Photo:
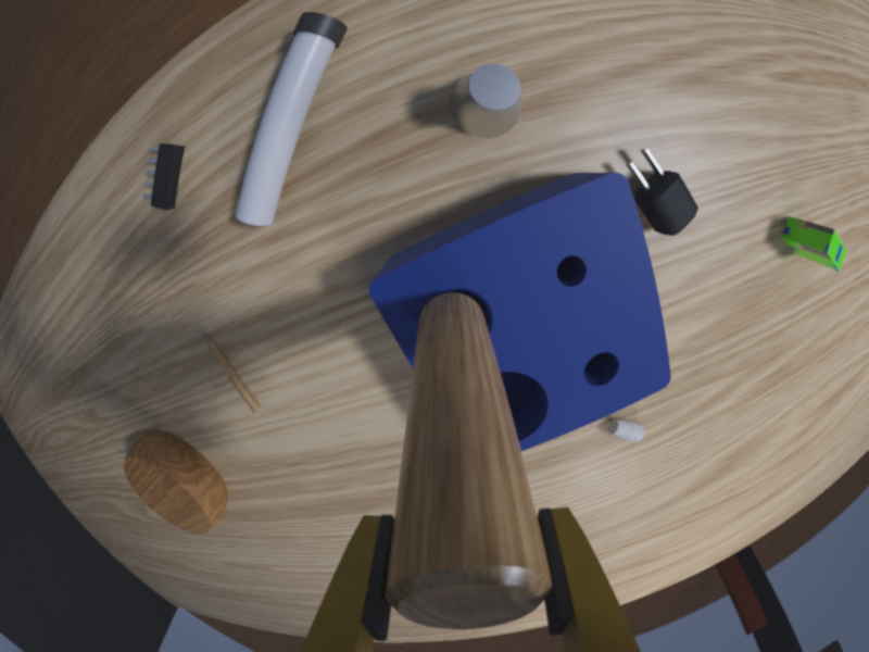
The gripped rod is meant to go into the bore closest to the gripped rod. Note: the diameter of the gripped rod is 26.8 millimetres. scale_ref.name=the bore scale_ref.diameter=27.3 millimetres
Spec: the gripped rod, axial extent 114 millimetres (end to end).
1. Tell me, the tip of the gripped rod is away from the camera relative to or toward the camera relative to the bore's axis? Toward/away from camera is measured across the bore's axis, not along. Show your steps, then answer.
Tip at (451, 321), bore at (457, 321)
Gap along the axis ≈ 2.6 mm
Pushed straight in, it lands at (451, 319)
Its miss has a component of 2.9 px toward the camera
Scale that way ≈ 2.18 px/mm
Offset = 2.9 / 2.18 = 1.3 mm
Final answer: toward
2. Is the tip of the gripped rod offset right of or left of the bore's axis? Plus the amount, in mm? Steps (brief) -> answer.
Tip at (451, 321), bore at (457, 321)
Gap along the axis ≈ 2.6 mm
Pushed straight in, it lands at (451, 319)
Its miss has a component of 6.0 px left
Scale that way ≈ 2.36 px/mm
Offset = 6.0 / 2.36 = 2.5 mm
Final answer: left, 2.5 mm
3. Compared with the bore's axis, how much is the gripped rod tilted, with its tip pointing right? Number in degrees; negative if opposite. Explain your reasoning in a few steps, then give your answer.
Tip at (451, 321)
50 mm back along its center line: (456, 389)
If it were straight, that would be at (453, 388)
The difference has a component of 3.2 px right
At about 3.44 px/mm, that's 3.2 / 3.44 = 0.9 mm
Its tail end leans asin(0.9 / 50) = 1° that way, so its tip points left
Final answer: -1
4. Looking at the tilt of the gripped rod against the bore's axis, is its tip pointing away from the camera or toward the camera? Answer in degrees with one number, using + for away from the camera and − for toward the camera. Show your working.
If it were straight, the gripped rod would be seen about 23° from end-on
It's seen about 23° from end-on
Its tail end leans 23 - 23 = 0°
Final answer: 0
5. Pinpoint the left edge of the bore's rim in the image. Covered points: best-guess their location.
(426, 323)
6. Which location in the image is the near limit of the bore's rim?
(456, 291)
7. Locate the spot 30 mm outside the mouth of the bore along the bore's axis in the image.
(460, 355)
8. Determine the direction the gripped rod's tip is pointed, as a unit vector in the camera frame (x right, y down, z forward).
[0.01, -0.41, 0.91]
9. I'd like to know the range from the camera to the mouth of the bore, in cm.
15.0 cm
